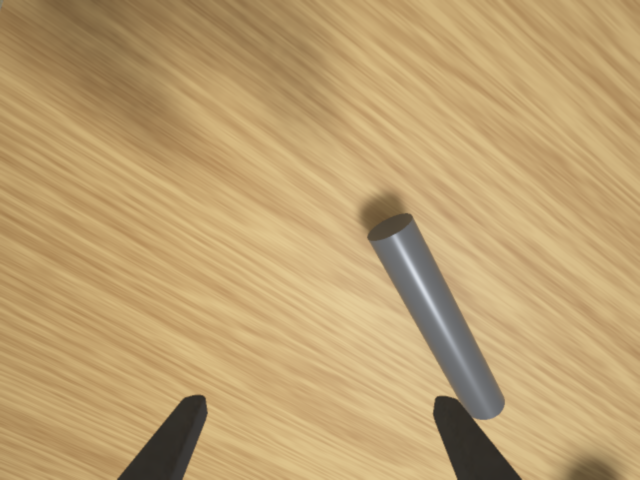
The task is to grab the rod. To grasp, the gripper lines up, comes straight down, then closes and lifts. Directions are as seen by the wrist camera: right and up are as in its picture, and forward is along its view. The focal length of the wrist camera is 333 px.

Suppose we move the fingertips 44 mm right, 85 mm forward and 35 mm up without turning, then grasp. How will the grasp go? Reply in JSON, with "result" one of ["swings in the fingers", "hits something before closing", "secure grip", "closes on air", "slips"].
{"result": "slips"}

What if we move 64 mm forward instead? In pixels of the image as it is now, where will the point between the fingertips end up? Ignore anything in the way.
(320, 336)

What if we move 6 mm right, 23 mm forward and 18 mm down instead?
(339, 424)

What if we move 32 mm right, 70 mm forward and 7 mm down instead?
(386, 347)

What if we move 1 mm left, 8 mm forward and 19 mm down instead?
(315, 456)

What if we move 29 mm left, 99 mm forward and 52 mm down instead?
(268, 409)

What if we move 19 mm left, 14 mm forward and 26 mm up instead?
(259, 300)

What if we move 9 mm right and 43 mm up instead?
(354, 245)
